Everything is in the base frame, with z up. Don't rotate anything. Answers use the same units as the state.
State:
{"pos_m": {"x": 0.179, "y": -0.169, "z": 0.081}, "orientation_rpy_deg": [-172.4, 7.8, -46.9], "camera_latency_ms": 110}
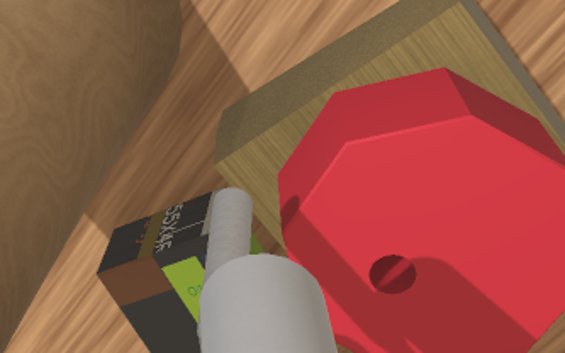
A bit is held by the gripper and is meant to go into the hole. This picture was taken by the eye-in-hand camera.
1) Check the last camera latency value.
110 ms

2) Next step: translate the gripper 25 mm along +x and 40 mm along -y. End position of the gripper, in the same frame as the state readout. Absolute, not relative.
{"x": 0.204, "y": -0.209, "z": 0.081}
